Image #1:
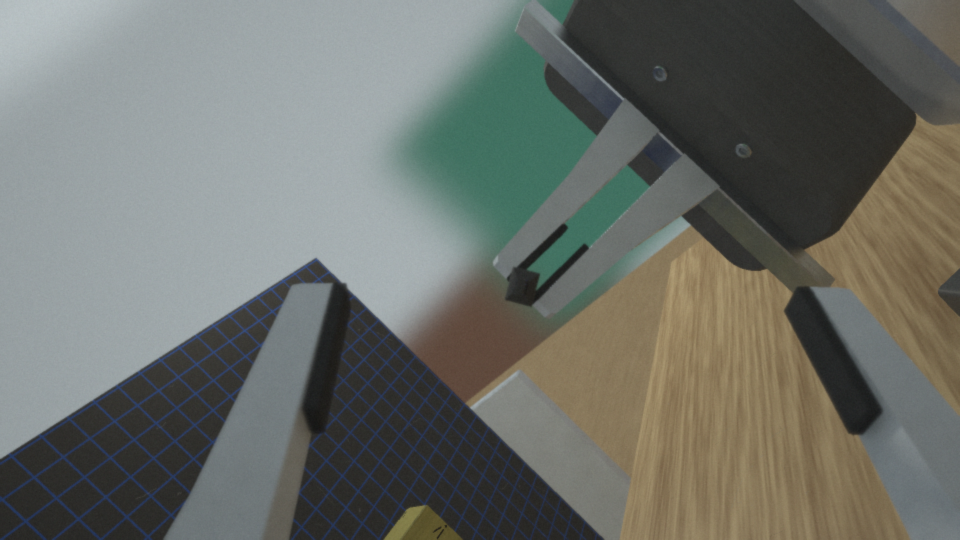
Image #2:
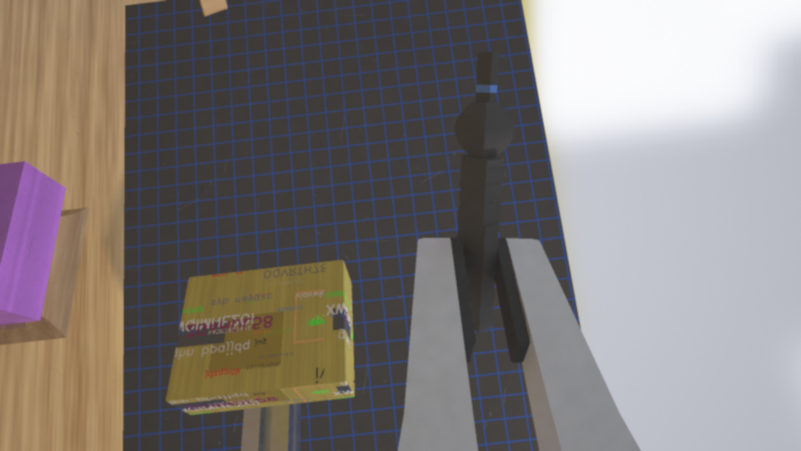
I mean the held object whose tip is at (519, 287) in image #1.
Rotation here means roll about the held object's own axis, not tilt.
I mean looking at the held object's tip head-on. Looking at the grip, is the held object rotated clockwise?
no
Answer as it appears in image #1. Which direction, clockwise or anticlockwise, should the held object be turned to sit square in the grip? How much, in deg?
clockwise, 30.6°
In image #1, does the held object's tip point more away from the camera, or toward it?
toward
